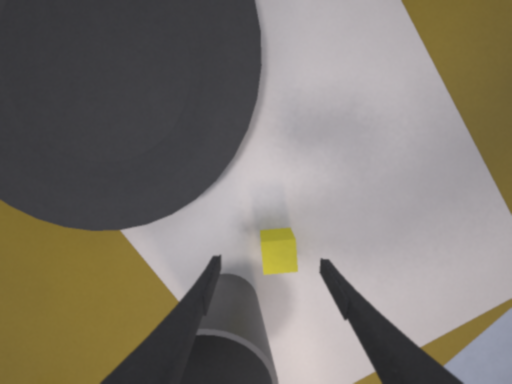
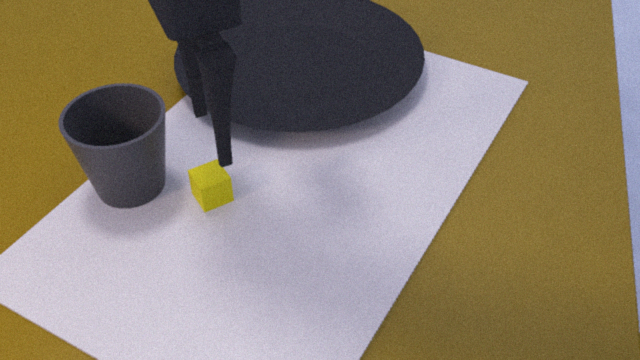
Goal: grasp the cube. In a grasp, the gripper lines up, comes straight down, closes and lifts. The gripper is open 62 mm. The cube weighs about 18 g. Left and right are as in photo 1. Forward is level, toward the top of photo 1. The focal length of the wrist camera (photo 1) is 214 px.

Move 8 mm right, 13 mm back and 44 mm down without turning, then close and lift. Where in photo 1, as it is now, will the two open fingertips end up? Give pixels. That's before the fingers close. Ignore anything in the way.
(239, 251) and (313, 253)

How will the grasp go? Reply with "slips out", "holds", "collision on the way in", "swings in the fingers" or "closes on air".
holds
